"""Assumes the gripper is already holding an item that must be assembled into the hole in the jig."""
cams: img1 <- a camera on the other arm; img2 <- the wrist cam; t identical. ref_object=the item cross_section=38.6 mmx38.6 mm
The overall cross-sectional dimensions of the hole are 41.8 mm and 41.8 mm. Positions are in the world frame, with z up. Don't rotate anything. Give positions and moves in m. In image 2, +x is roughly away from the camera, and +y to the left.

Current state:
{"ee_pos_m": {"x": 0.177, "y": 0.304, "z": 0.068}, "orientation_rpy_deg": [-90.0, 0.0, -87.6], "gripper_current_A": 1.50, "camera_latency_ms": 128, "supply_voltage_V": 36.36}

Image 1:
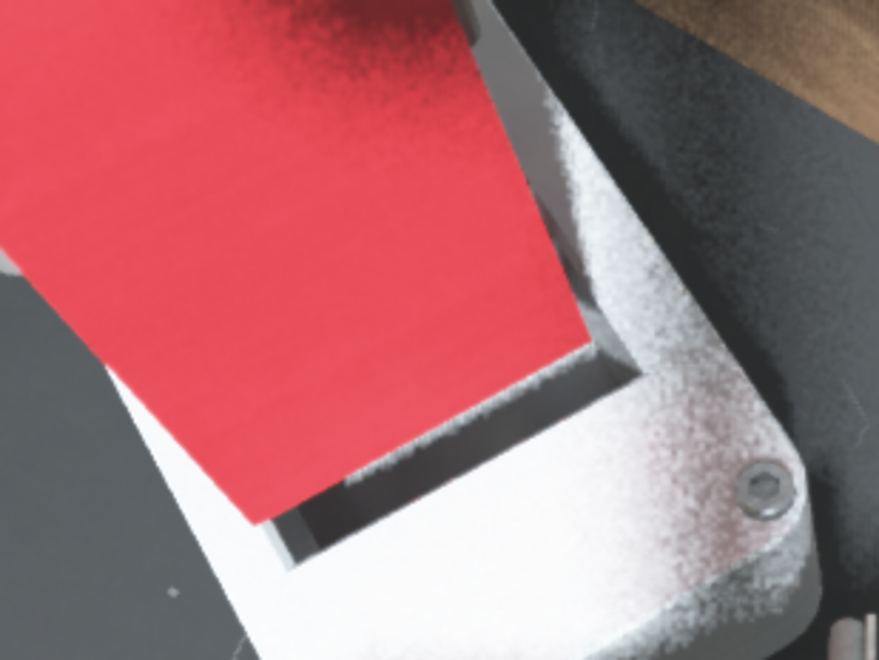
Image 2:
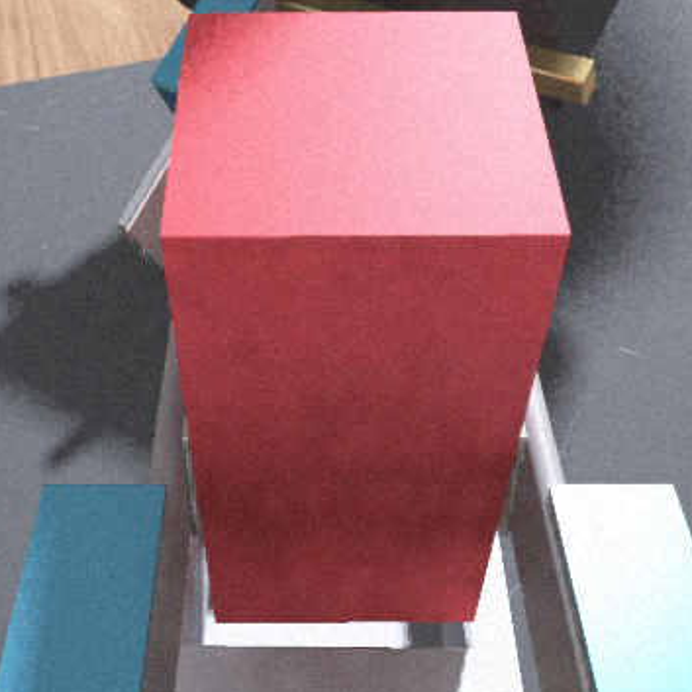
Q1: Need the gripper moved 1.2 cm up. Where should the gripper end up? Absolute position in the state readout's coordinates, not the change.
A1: {"x": 0.177, "y": 0.304, "z": 0.080}
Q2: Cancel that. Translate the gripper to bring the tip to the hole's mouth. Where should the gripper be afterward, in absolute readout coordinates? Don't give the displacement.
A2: {"x": 0.176, "y": 0.306, "z": 0.064}
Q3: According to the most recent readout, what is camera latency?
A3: 128 ms
